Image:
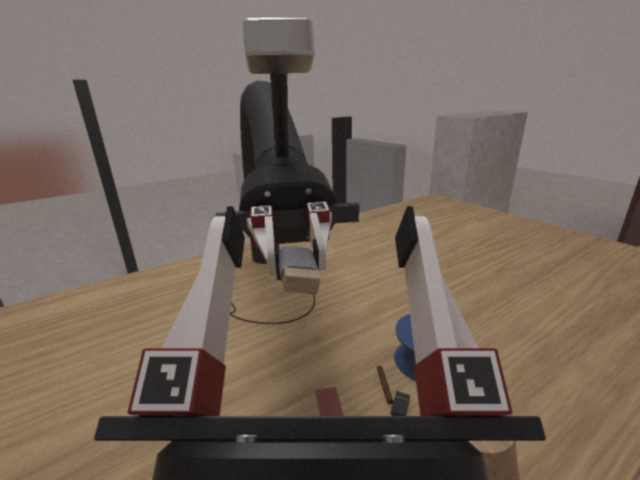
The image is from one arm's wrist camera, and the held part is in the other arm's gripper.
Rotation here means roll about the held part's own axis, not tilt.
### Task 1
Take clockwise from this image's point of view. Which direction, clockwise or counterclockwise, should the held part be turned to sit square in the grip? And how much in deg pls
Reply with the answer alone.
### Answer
11 degrees counterclockwise
